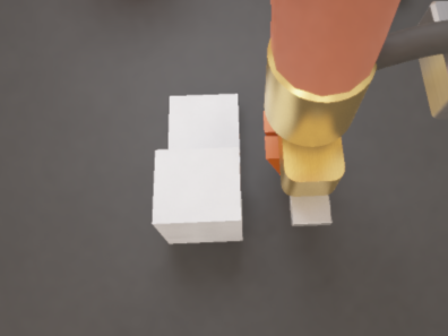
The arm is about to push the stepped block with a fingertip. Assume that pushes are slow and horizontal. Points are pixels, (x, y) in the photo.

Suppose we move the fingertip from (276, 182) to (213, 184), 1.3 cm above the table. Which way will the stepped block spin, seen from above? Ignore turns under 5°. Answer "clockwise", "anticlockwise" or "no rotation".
no rotation
